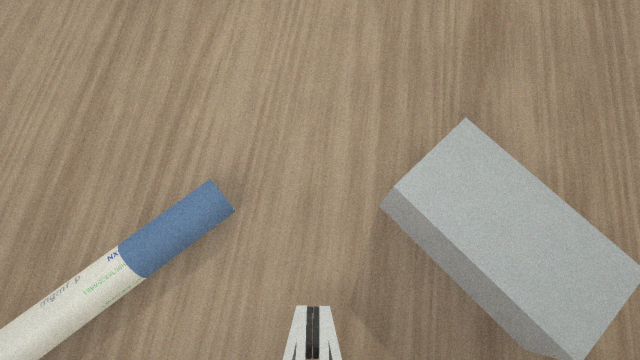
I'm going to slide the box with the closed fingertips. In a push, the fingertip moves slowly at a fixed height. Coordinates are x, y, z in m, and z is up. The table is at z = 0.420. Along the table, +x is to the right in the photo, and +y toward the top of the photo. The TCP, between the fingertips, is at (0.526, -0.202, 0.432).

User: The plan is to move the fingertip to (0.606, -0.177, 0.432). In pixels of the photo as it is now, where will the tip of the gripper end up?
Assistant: (528, 241)

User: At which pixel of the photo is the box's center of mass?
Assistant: (495, 234)

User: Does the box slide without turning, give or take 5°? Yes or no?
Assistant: No
